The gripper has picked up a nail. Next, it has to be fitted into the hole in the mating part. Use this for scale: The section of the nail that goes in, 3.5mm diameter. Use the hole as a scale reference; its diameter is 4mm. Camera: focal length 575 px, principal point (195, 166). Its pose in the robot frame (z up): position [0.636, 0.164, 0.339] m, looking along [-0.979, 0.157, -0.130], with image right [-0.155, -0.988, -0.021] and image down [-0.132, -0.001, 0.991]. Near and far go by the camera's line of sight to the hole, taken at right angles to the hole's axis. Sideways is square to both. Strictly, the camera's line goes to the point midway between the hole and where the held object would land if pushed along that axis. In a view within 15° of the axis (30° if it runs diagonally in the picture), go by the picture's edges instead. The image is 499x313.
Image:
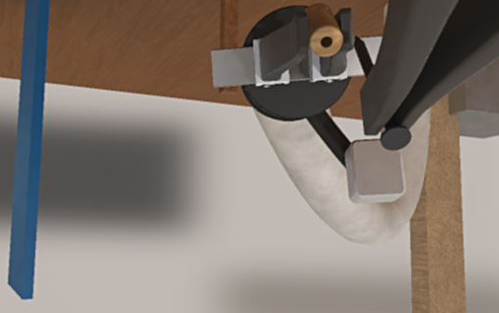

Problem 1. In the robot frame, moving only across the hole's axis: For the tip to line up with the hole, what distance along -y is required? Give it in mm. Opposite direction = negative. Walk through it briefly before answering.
Move right ≈ -9.1 mm, along [0.21, -0.91, -0.35]
Move farther from the camera ≈ -1.8 mm, along [-0.63, -0.40, 0.66]
y: -9.1 × -0.91 + -1.8 × -0.4 = 9.0 mm
=> -9.0
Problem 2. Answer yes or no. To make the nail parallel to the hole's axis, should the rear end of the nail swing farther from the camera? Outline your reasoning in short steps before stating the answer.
If it were straight, the nail would be seen about 24° from end-on
It's seen about 33° from end-on
Its rear end leans 33 - 24 = 9° farther from the camera, so its tip points closer to the camera
=> no
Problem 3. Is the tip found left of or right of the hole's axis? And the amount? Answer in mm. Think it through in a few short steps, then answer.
Tip at (355, 36), hole at (326, 42)
Gap along the axis ≈ 1.5 mm
Pushed straight in, it lands at (355, 34)
Its miss has a component of 29.2 px right
Scale that way ≈ 3.22 px/mm
Offset = 29.2 / 3.22 = 9.1 mm
=> 9.1 mm right
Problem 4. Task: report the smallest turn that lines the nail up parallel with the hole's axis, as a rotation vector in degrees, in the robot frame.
[-1, 9, 2]
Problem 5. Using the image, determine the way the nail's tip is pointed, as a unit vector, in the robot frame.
[-0.63, 0.11, -0.76]
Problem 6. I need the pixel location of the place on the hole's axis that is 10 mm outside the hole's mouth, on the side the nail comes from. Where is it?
(331, 54)
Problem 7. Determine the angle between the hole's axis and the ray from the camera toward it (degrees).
24
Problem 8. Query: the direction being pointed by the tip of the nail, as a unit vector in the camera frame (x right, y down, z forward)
[0.01, -0.67, 0.74]
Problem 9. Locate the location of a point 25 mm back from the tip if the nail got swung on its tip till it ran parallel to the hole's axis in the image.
(371, 68)
